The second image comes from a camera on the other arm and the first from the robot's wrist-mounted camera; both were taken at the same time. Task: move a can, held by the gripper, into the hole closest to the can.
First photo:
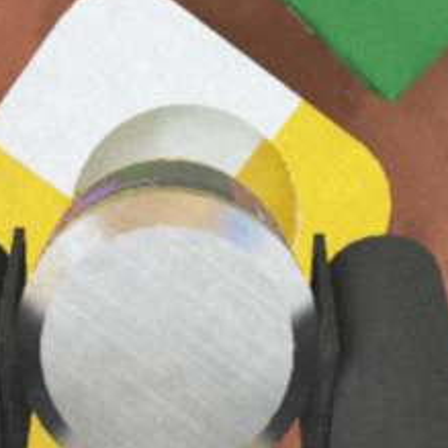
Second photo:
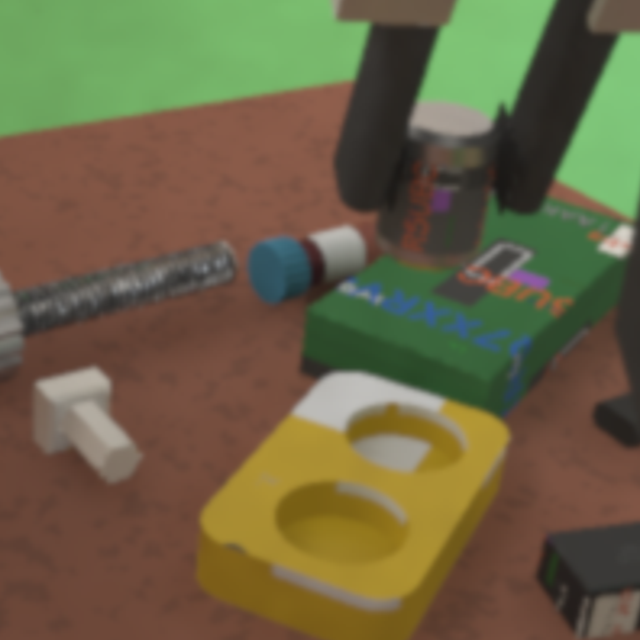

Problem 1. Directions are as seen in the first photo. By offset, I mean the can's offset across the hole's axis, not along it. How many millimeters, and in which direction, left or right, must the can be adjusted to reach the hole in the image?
2 mm, right
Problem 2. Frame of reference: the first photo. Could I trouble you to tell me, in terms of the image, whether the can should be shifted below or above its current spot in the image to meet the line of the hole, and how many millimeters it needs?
Below, 1 mm
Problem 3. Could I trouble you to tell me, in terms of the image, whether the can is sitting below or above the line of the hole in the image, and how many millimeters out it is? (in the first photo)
Above, 1 mm
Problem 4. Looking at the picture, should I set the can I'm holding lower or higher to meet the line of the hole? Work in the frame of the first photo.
lower
